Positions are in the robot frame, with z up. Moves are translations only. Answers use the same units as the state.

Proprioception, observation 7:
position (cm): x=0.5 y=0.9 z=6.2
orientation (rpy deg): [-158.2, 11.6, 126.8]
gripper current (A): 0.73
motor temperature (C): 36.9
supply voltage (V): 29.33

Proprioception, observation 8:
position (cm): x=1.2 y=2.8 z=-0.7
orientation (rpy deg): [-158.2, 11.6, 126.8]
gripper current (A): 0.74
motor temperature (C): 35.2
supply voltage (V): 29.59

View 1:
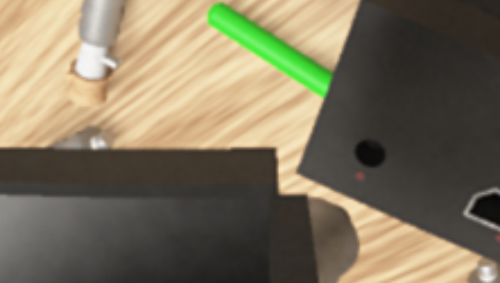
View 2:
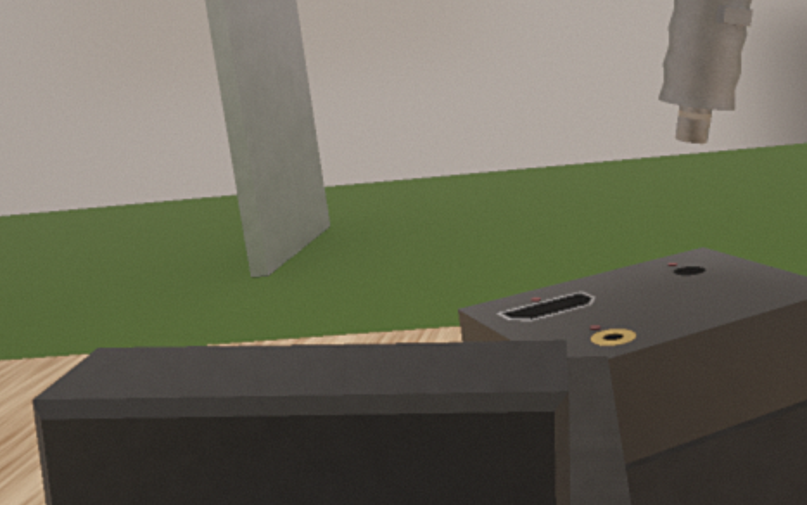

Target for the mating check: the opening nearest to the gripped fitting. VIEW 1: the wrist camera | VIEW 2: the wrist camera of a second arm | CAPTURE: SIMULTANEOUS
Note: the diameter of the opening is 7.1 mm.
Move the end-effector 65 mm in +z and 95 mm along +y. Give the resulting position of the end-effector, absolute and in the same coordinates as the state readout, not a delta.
x=1.2 y=12.3 z=5.8
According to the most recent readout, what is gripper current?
0.74 A
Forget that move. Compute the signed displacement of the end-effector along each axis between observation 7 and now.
x=0.7 y=1.9 z=-6.9
